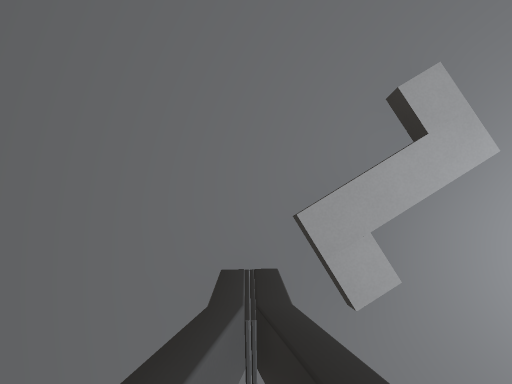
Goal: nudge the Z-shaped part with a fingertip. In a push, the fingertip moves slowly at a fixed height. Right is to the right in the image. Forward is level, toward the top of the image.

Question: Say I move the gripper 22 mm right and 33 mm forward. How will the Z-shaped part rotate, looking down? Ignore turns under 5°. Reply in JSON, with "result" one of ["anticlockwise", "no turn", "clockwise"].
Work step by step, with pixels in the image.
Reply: The push goes from (249, 296) to (314, 198).
In the image, it goes mostly up.
The center of mass is at (393, 184).
The push's line passes left of the center of mass.
Pushing up, left of the center of mass, turns it clockwise.
Answer: {"result": "clockwise"}
